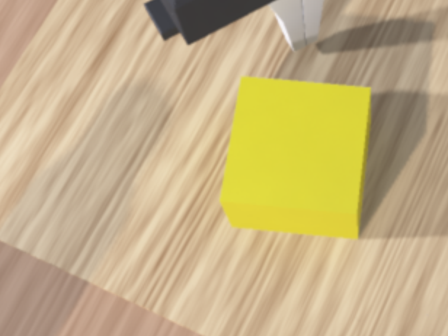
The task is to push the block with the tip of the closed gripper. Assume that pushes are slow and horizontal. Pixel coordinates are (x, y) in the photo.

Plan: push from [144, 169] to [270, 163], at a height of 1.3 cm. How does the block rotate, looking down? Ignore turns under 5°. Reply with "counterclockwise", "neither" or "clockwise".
neither

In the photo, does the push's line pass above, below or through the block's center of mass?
Through it

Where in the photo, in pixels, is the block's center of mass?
[300, 158]

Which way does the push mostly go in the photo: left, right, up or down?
right
